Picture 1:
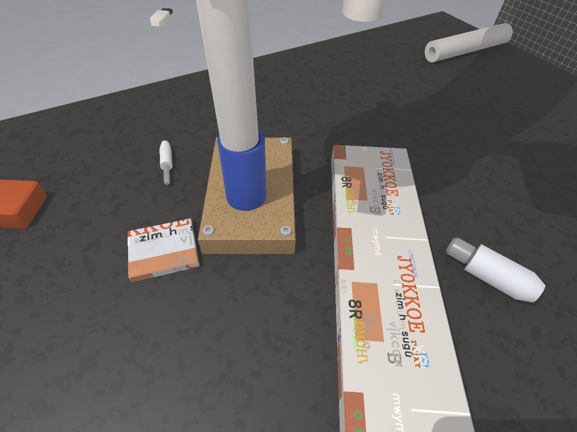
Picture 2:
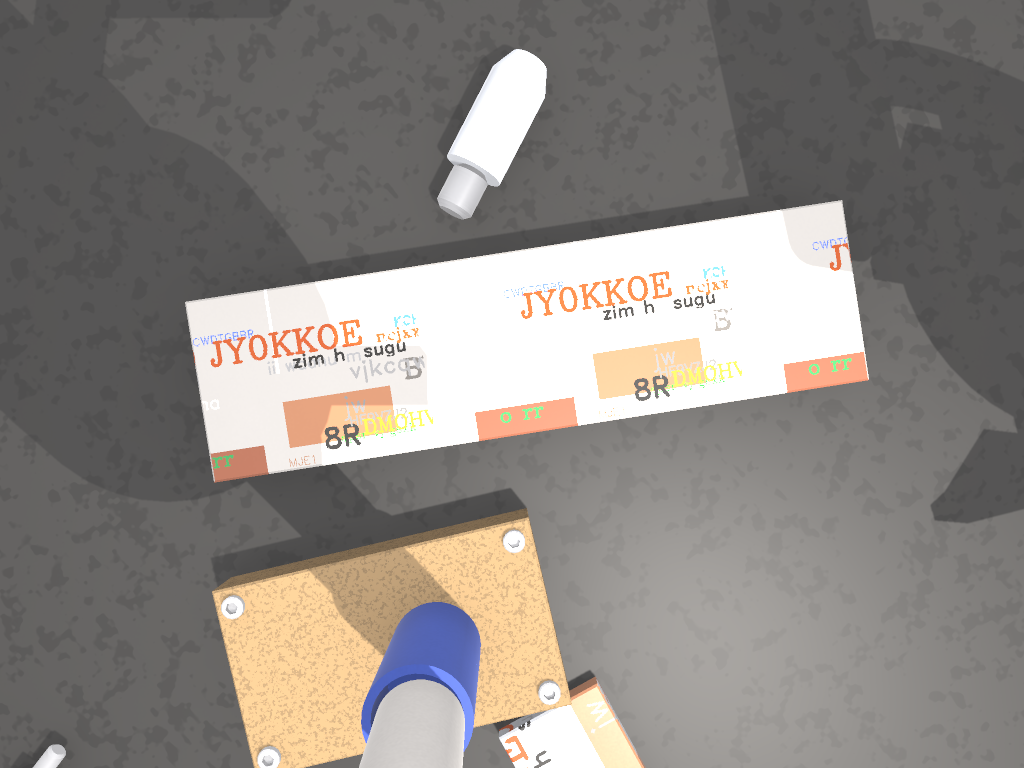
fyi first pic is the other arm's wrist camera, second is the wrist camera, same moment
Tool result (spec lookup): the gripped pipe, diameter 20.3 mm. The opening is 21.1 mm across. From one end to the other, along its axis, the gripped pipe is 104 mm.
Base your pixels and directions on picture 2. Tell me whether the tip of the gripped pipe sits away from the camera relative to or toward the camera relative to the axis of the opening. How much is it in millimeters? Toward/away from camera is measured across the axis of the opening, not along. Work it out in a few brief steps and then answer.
Picture 2: tip at (420, 724), opening at (417, 720)
Picture 1: tip at (239, 139), opening at (241, 139)
Let g be the gap along the axis, d the offset away from picture 2's camera, and s the offset to the right in picture 2
s ≈ 0.8 mm
In picture 2 it looks 0.6 mm out along the axis: 0.45 g + 0.89 d = 0.6
In picture 1 it looks 0.1 mm out along the axis: 0.79 g + 0.34 d - 0.5 s = 0.1
Solving: g = 0.4 mm, d = 0.5 mm
Answer: Away, 0.5 mm
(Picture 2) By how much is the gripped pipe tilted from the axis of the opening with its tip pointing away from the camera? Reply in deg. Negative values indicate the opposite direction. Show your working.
Tip at (420, 724)
10 mm back along its center line: (415, 747)
If it were straight, that would be at (414, 747)
The difference has a component of 0.2 px away from the camera
At about 4.72 px/mm, that's 0.2 / 4.72 = 0.0 mm
Its tail end leans asin(0.0 / 10) = 0° that way
Answer: 0
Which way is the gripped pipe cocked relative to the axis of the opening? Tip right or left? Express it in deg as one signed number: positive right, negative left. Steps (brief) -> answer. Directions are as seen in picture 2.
Tip at (420, 724)
10 mm back along its center line: (415, 747)
If it were straight, that would be at (414, 747)
The difference has a component of 1.4 px right
At about 4.74 px/mm, that's 1.4 / 4.74 = 0.3 mm
Its tail end leans asin(0.3 / 10) = 2° that way, so its tip points left
Answer: -2
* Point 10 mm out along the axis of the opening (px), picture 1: (239, 123)
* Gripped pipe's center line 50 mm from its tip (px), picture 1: (228, 45)
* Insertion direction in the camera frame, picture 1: [-0.02, 0.64, 0.77]
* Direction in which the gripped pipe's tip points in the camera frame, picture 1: [0.00, 0.62, 0.78]
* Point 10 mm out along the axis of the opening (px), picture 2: (411, 743)
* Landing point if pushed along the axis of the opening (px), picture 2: (420, 723)
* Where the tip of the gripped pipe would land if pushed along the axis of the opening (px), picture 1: (239, 139)
